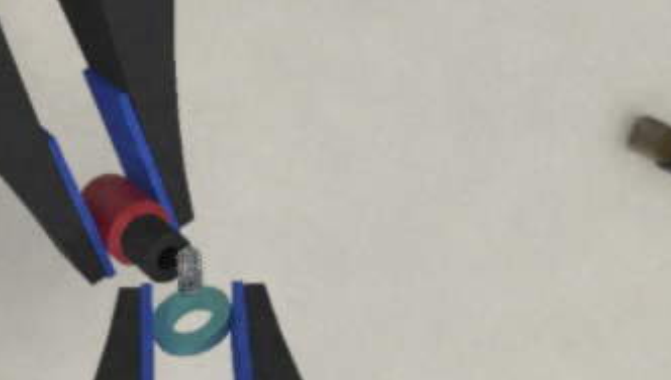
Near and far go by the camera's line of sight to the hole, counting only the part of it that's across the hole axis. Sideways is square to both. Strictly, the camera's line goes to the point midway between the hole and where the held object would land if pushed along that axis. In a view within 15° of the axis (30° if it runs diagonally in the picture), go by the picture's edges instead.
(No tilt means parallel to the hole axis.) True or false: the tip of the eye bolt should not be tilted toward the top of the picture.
True

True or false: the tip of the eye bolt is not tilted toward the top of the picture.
False

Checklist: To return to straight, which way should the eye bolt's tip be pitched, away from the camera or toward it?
The tip should be pitched 10° toward the camera.

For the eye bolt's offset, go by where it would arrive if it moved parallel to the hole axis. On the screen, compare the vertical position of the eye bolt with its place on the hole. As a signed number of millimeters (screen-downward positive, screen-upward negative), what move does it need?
+2.4 mm

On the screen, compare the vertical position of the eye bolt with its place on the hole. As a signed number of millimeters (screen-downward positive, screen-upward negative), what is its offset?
-2.4 mm

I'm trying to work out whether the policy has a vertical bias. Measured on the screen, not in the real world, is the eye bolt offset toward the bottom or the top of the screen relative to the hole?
Top
